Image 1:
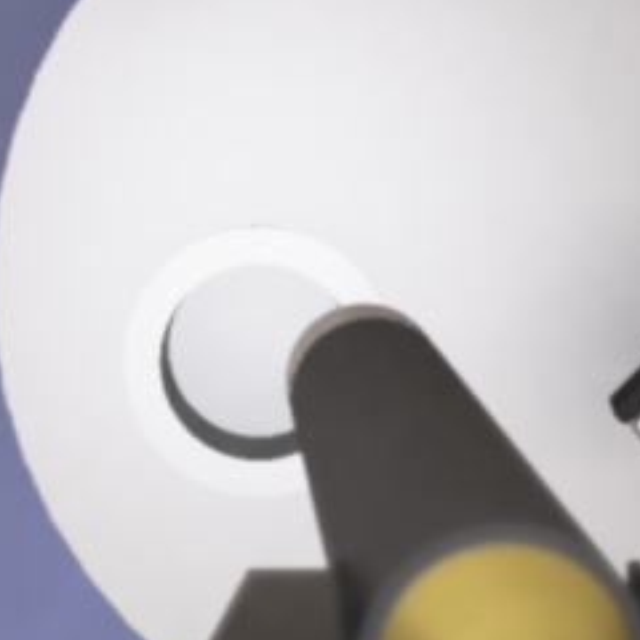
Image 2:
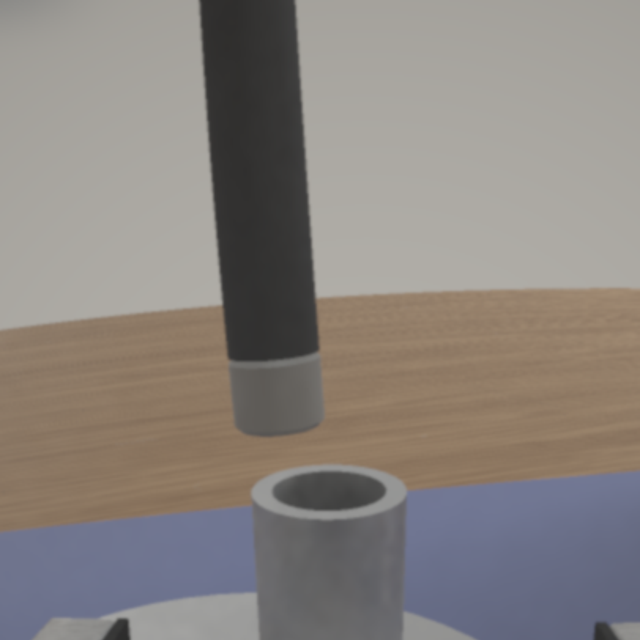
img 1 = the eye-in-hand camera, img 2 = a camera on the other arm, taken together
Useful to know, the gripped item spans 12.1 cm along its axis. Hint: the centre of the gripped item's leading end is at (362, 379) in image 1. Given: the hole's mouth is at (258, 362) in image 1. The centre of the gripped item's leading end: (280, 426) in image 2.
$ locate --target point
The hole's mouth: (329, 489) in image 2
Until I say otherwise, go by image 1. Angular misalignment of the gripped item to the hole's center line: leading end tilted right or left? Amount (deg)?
1° left
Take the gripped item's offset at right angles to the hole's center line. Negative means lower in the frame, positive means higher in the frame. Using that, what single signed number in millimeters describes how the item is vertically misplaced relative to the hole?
-1 mm
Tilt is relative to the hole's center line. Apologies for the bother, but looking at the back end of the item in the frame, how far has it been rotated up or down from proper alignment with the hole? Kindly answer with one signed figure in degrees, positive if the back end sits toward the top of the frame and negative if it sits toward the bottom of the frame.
-4°
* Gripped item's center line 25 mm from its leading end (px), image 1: (384, 423)
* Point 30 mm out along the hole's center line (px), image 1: (258, 385)
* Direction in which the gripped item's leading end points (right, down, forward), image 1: [-0.03, -0.12, 0.99]
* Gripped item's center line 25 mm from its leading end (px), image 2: (266, 272)
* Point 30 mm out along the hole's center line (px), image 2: (327, 317)
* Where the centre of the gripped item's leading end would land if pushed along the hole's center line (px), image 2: (282, 502)
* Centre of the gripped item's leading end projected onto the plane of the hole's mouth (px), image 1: (356, 369)
